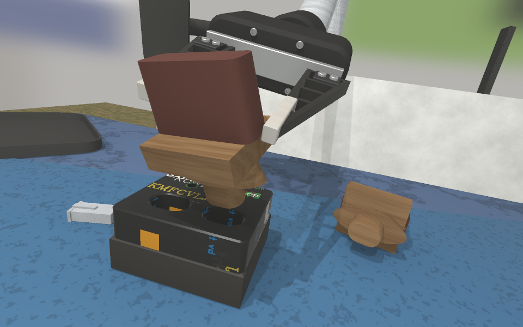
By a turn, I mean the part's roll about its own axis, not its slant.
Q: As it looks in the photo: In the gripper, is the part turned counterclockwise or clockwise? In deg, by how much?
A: clockwise, 6°
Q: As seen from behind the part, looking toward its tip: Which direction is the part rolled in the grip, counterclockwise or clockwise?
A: clockwise
